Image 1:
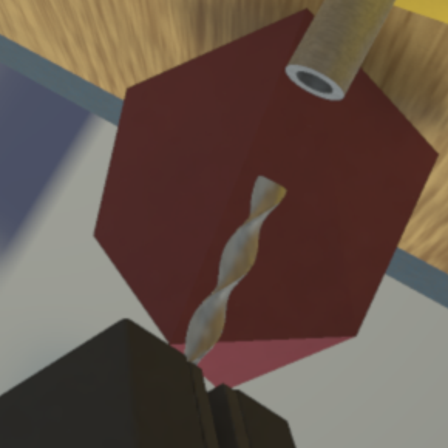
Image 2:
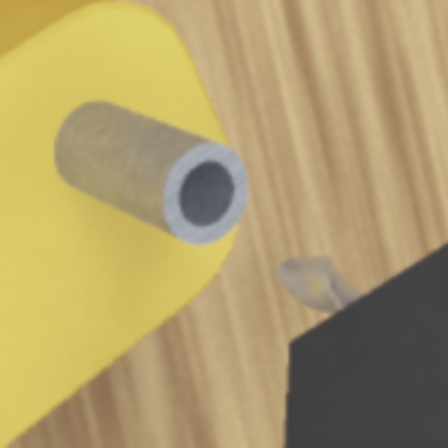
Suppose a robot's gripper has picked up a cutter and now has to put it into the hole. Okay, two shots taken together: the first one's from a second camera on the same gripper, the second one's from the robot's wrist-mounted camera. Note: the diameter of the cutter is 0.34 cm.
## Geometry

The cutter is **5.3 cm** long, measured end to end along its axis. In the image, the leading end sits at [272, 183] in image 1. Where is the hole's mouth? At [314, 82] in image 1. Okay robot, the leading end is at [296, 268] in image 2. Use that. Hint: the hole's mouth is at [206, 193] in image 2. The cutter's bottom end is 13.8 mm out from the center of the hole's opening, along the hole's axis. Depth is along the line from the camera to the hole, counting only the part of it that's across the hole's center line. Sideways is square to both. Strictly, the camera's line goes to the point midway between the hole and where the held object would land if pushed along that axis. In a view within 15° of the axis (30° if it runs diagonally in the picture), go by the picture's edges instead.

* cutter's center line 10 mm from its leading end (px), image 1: [235, 262]
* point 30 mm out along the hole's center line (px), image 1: [191, 304]
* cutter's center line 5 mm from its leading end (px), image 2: [335, 290]
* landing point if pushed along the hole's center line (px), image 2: [194, 221]
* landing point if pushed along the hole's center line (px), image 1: [327, 83]

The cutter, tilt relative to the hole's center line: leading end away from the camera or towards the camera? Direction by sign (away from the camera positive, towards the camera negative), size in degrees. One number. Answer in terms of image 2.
2.2

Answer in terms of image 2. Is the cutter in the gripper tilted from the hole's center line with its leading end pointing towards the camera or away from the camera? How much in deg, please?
2.2° away

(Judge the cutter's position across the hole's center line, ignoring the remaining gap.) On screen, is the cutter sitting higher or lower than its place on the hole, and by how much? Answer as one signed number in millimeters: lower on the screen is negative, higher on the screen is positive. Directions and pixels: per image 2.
-2.1 mm

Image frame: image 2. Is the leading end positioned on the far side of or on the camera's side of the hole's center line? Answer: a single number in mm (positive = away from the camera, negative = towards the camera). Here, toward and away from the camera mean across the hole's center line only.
0.0

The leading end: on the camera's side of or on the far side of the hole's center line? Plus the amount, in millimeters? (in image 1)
1.6 mm to the camera's side
